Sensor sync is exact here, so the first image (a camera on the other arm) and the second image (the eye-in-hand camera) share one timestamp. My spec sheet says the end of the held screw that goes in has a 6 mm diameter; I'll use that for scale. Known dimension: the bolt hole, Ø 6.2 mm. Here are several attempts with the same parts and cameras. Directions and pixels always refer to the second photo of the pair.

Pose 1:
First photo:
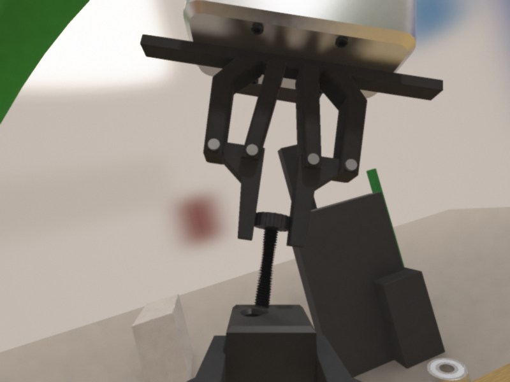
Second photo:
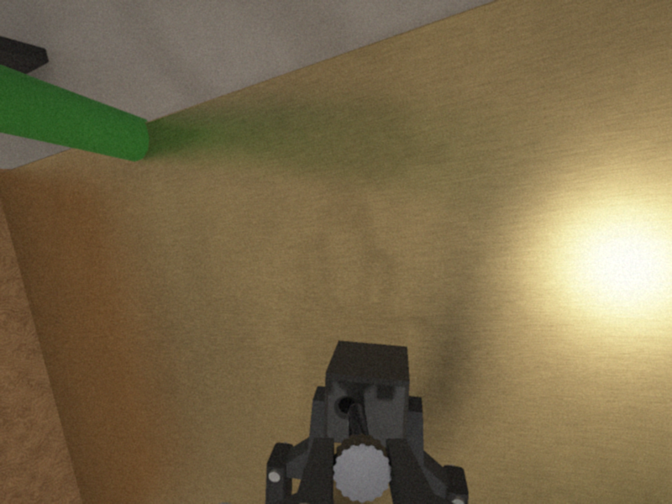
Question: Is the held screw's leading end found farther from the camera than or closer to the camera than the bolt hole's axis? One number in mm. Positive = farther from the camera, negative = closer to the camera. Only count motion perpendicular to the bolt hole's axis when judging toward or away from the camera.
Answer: -0.9
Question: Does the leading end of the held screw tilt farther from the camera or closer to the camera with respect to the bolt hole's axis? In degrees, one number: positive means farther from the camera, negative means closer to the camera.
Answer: 10
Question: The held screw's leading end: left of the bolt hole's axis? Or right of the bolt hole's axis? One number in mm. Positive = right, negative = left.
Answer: 3.5
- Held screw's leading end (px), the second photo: [356, 411]

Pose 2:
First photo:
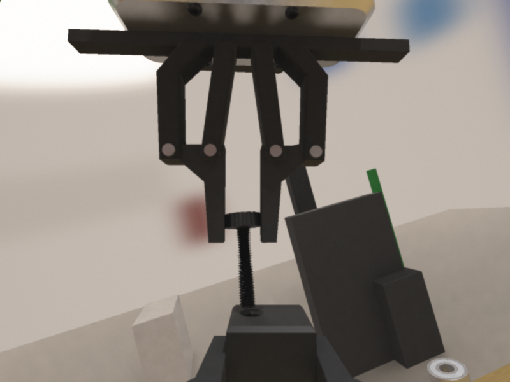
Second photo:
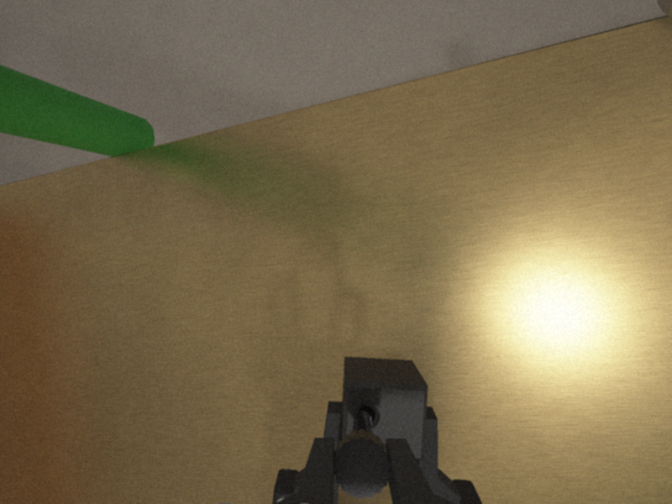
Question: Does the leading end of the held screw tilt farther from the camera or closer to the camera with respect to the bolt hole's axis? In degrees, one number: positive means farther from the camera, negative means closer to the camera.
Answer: 7
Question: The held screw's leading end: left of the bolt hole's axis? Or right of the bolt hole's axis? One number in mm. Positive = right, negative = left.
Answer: -1.6
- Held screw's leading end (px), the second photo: [362, 419]

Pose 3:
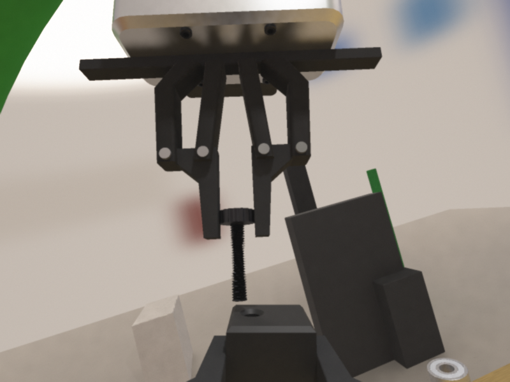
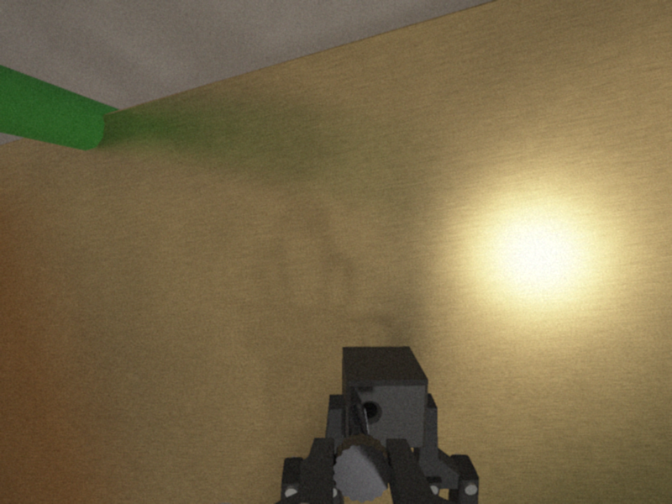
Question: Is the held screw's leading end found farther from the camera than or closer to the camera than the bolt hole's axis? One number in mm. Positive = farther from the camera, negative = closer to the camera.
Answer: -3.5
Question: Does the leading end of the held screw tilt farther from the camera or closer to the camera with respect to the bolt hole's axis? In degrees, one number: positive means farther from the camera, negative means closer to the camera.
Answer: 8
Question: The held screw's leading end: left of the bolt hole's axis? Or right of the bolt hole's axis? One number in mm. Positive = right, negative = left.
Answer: -4.2
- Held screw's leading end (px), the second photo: [356, 411]
